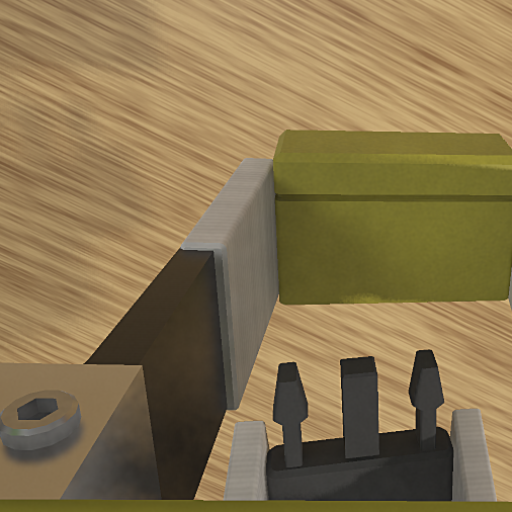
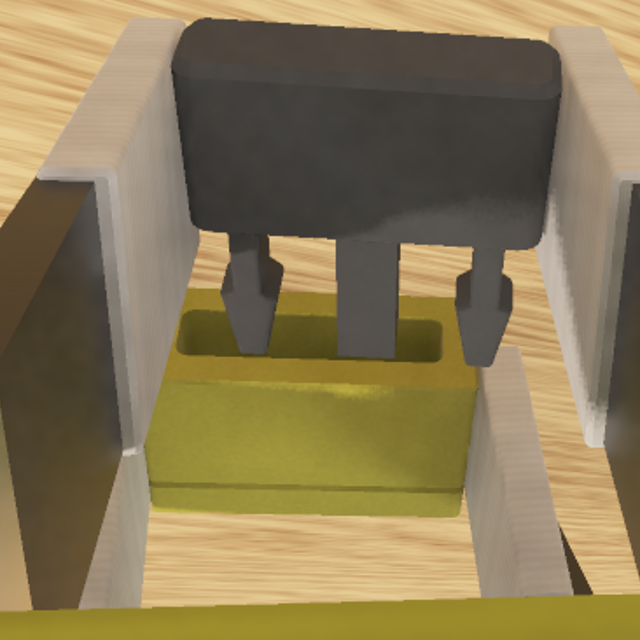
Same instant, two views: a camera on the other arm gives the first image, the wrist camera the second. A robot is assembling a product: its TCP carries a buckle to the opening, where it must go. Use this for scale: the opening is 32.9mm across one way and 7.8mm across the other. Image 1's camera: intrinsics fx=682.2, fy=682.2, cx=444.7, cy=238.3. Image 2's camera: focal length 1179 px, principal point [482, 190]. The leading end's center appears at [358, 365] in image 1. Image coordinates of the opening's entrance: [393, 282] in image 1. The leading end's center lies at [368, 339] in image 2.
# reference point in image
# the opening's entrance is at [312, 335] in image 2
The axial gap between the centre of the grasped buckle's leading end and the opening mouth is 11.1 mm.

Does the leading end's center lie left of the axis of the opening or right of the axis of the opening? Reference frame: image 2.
right

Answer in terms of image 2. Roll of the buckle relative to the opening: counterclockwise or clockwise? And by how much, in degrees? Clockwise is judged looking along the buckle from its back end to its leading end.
clockwise, 4°

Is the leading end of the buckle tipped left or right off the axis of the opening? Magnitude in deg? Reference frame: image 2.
right, 2°

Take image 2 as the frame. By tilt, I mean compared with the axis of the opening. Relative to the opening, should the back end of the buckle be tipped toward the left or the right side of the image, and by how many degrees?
Toward the right side, 2 degrees

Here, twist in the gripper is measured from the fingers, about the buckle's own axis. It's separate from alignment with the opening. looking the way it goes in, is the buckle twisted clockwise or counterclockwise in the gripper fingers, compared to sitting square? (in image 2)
clockwise

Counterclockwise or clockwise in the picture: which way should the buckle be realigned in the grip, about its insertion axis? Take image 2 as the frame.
counterclockwise

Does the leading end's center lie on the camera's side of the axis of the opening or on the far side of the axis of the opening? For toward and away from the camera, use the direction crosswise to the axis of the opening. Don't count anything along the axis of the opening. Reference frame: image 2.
camera's side

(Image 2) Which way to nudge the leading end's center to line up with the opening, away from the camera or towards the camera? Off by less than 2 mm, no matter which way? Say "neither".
away
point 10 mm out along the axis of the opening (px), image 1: [392, 328]
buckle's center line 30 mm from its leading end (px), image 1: [362, 493]
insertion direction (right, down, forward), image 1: [0.06, -0.91, -0.41]
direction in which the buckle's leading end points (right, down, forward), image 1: [0.02, -0.92, -0.39]
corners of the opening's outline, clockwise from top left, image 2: [183, 309], [442, 318], [444, 363], [173, 355]
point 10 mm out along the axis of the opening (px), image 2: [312, 278]
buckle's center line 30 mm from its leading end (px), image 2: [369, 130]
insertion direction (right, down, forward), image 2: [-0.10, 0.77, 0.63]
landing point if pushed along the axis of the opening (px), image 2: [365, 403]
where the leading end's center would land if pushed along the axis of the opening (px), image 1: [358, 311]

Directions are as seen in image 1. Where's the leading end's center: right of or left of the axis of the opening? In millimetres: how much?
left, 6 mm
